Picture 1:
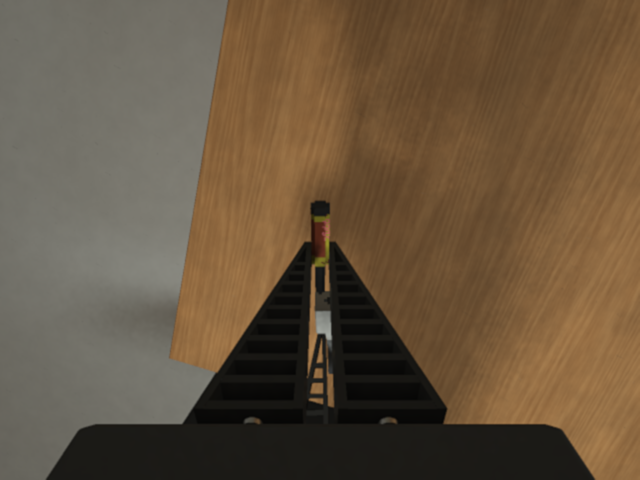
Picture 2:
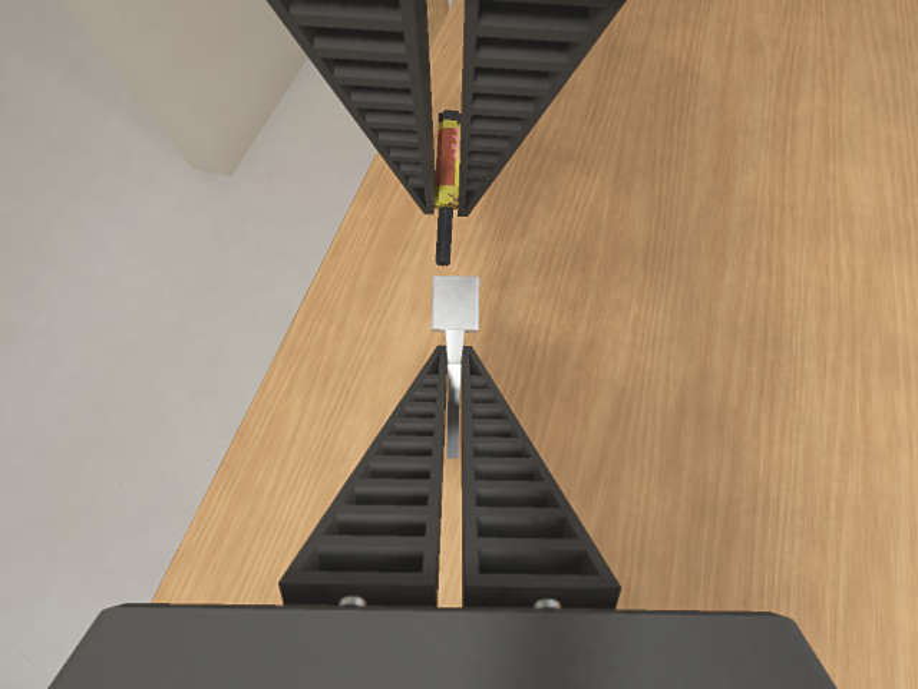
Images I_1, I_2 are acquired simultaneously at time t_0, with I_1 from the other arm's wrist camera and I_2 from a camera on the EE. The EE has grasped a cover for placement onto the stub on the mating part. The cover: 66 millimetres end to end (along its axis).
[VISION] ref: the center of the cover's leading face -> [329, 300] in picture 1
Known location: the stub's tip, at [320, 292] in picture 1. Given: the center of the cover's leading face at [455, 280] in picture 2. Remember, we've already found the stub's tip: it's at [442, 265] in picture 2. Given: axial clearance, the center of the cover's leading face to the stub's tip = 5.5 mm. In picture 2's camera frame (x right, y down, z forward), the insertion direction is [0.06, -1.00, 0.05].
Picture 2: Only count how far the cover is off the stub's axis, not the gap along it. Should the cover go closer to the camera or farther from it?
Farther
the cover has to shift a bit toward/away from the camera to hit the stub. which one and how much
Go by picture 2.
away, 1.5 mm
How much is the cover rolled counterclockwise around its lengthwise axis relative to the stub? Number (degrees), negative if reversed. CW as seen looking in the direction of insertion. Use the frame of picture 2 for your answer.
0
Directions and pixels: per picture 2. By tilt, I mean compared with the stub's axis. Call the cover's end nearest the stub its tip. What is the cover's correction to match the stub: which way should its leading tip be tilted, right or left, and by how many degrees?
Right, 2 degrees
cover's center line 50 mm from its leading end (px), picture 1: [330, 352]
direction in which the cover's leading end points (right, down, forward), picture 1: [-0.04, -0.82, -0.57]
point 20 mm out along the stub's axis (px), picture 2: [439, 317]
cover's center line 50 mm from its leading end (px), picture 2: [453, 412]
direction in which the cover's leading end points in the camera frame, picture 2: [0.02, -1.00, 0.05]
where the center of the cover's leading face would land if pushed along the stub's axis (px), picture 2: [456, 265]
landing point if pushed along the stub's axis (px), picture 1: [329, 293]
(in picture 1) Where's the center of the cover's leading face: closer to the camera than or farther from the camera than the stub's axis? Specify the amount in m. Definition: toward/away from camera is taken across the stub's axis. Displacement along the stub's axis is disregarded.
closer, 0.0013 m
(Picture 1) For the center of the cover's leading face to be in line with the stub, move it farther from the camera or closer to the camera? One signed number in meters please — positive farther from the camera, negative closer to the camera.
0.0013
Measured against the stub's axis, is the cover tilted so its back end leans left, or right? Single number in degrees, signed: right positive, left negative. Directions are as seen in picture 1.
2
